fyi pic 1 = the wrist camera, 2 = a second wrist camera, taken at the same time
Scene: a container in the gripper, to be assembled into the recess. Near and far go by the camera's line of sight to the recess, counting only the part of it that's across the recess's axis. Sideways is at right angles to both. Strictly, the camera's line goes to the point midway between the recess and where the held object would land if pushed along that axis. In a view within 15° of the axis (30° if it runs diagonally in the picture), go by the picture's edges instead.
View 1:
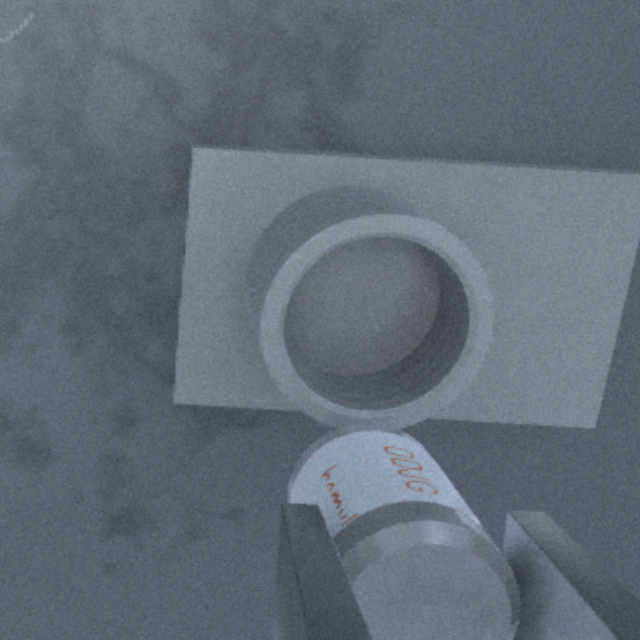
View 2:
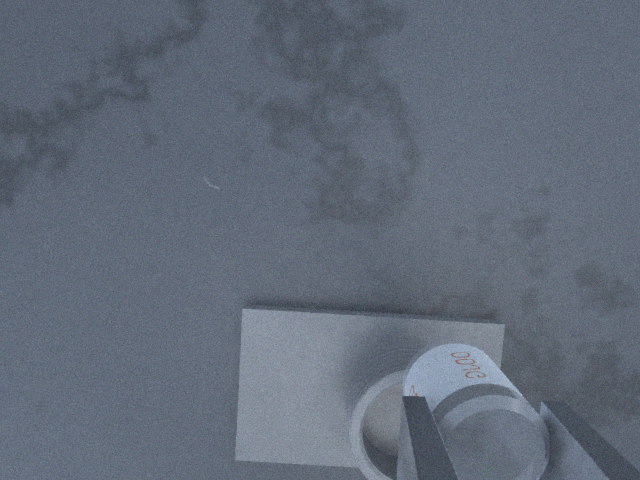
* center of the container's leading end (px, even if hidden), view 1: (361, 489)
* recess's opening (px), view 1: (377, 328)
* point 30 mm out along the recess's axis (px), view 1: (433, 403)
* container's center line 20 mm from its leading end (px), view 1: (393, 554)
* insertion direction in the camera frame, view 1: [0.01, -0.27, 0.96]
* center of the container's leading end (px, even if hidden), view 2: (447, 380)
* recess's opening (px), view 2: (417, 435)
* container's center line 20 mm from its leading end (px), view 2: (470, 418)
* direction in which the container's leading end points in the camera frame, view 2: [-0.02, -0.18, 0.98]
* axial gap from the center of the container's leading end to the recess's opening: 1.50 cm
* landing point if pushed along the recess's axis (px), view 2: (434, 361)
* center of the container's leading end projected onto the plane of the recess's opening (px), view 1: (341, 445)

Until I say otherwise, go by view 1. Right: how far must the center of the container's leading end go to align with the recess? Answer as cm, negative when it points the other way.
1.62

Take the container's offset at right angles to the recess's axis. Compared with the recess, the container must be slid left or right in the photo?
Right

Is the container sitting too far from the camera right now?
Yes

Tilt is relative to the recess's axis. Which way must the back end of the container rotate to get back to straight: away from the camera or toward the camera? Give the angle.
Away from the camera, 4.6°

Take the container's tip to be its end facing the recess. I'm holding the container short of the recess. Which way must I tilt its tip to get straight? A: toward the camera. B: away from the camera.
A

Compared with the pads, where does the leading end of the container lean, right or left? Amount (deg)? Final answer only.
right, 1.3°

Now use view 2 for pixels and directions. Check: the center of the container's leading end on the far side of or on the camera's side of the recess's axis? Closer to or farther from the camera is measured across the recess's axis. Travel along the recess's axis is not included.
camera's side
